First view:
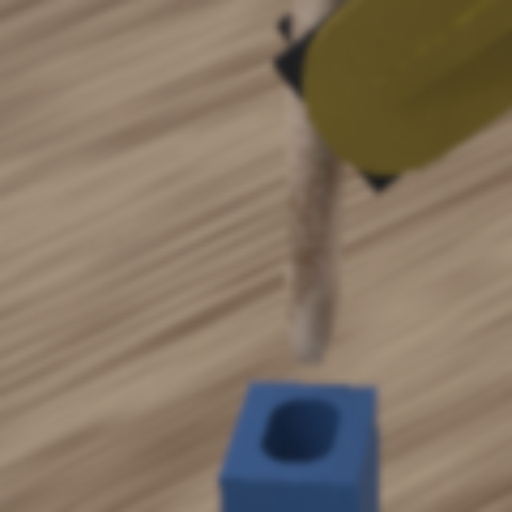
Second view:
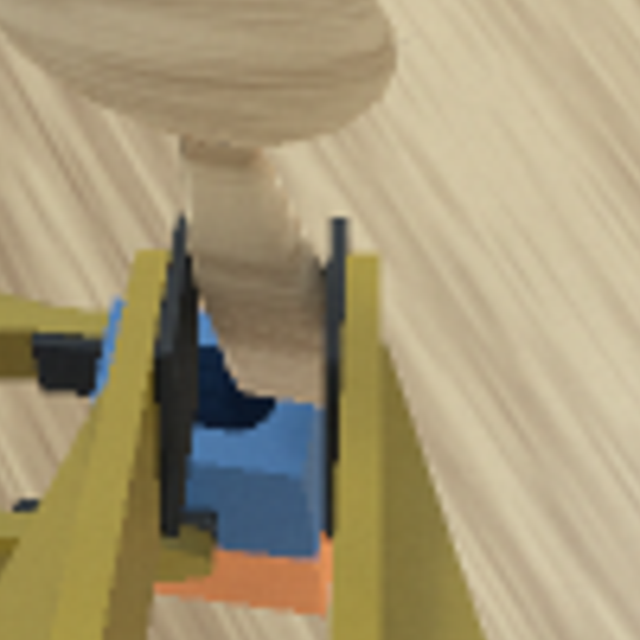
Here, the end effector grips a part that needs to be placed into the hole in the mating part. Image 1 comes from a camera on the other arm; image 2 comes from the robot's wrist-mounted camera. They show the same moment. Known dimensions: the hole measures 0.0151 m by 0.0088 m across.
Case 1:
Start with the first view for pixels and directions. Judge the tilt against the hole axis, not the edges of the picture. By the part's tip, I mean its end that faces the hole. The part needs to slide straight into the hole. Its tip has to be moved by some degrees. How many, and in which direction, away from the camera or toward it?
2 degrees, toward the camera.
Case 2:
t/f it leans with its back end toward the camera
true
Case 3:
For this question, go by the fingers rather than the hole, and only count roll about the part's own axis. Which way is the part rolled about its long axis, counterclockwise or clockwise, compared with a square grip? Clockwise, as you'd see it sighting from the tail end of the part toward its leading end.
Clockwise
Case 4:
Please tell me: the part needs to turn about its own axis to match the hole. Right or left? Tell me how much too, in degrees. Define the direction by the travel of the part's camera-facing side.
2 degrees right
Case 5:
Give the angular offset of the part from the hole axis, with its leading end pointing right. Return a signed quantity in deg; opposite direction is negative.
-3
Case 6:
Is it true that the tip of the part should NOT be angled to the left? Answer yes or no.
yes
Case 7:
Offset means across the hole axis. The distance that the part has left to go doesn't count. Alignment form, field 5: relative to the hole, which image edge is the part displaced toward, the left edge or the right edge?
Right edge
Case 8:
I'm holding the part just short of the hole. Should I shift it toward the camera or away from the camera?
I should shift it toward the camera.
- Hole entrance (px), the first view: (301, 429)
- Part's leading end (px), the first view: (312, 350)
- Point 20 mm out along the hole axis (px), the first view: (294, 278)
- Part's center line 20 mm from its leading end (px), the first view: (316, 199)
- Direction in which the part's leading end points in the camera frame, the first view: [-0.05, 0.78, 0.63]
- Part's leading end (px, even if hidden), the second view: (292, 383)
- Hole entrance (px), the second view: (206, 386)
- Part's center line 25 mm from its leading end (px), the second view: (271, 312)
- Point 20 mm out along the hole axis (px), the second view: (188, 321)
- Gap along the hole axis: 5.8 mm
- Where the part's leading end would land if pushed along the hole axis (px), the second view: (295, 400)
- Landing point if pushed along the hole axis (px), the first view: (314, 391)
